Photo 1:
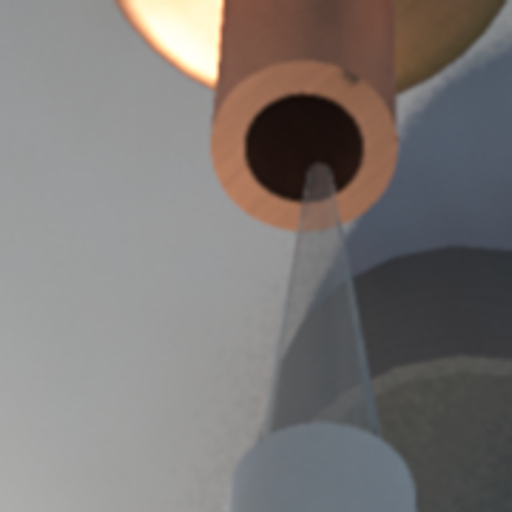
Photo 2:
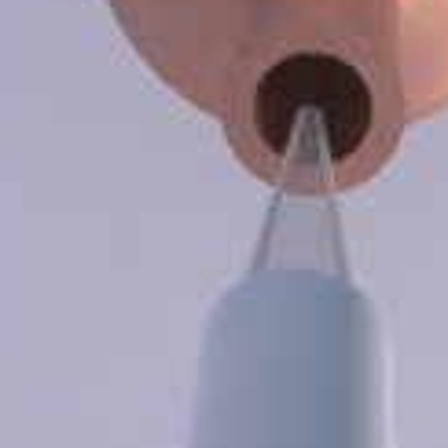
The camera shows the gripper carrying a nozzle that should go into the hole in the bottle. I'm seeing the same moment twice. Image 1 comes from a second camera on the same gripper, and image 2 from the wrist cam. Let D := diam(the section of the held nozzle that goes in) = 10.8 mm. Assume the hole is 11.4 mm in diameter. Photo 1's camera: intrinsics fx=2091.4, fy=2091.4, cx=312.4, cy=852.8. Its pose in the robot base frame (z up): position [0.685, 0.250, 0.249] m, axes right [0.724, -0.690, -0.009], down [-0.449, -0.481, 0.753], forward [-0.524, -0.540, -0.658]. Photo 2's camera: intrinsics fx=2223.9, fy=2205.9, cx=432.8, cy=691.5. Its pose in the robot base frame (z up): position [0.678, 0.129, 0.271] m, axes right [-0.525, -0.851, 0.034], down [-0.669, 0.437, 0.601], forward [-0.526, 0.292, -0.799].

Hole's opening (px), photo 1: (304, 149)
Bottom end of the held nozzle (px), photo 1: (319, 174)
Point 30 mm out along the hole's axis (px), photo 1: (299, 337)
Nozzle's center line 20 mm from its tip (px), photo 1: (320, 296)
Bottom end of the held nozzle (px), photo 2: (309, 116)
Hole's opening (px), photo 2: (312, 110)
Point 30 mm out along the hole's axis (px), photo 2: (309, 248)
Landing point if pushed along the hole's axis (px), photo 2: (310, 94)
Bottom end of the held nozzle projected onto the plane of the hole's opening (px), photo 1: (320, 144)

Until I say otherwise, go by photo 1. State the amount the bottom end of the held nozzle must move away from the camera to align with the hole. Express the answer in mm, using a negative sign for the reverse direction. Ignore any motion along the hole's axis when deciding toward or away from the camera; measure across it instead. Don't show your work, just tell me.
0.5

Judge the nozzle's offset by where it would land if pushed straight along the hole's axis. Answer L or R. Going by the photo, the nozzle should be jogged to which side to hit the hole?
L

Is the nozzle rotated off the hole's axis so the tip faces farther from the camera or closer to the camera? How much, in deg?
1° farther

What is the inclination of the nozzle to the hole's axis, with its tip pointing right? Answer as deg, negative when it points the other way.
-1

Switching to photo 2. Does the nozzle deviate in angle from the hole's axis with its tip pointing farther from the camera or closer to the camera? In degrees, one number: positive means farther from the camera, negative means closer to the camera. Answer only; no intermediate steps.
1

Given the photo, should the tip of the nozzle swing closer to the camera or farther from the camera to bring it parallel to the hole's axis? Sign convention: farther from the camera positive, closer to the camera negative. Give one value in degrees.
-1
